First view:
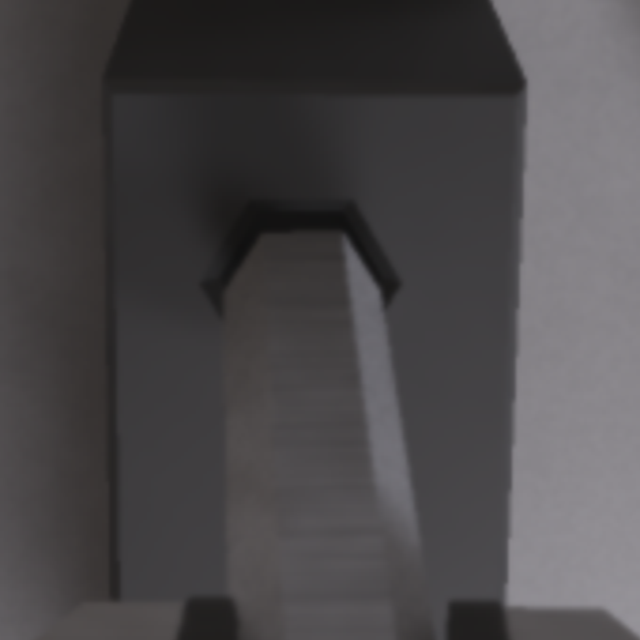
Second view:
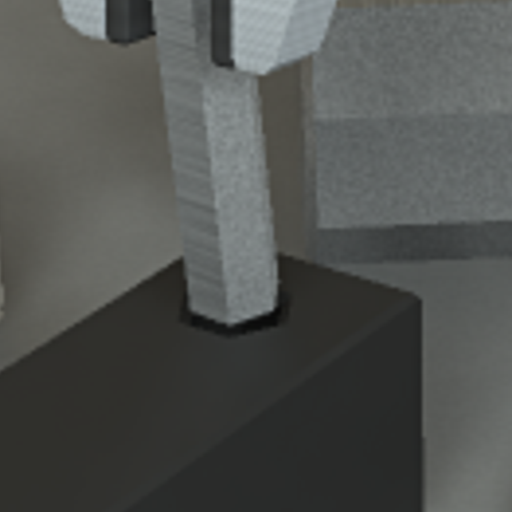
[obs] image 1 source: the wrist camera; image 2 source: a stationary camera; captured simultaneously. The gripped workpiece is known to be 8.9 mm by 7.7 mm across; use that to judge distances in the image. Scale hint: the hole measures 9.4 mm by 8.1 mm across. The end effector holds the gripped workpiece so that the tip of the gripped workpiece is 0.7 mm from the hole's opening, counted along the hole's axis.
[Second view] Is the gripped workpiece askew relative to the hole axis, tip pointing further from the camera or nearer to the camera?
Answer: further
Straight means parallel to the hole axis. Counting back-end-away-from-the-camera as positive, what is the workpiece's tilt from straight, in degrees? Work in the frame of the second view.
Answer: -8.4 degrees
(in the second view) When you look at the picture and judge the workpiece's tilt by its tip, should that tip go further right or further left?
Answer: The tip should go further left.
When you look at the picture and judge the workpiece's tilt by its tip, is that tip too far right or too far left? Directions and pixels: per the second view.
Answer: The tip is too far right.
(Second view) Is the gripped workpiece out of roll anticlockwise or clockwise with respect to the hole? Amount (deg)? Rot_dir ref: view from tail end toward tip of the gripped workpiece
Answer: 0.0°
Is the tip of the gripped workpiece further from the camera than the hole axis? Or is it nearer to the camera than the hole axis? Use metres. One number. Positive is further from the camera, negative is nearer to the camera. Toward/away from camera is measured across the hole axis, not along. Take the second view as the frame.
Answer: 0.0000
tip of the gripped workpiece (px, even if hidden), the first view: (301, 287)
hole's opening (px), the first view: (300, 283)
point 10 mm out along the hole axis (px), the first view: (301, 350)
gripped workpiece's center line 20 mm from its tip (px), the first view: (319, 495)
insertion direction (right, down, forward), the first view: [-0.04, -0.26, 0.96]
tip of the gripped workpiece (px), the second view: (235, 300)
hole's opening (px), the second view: (235, 307)
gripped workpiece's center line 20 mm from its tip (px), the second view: (214, 116)
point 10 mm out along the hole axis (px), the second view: (231, 209)
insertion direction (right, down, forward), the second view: [0.03, 0.92, 0.40]
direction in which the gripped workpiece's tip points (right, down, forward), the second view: [0.08, 0.84, 0.53]
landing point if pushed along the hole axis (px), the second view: (235, 307)
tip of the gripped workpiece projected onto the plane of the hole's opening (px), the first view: (301, 283)
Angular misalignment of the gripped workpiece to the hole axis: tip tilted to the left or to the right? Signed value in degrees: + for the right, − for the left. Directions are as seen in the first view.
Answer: -2.2
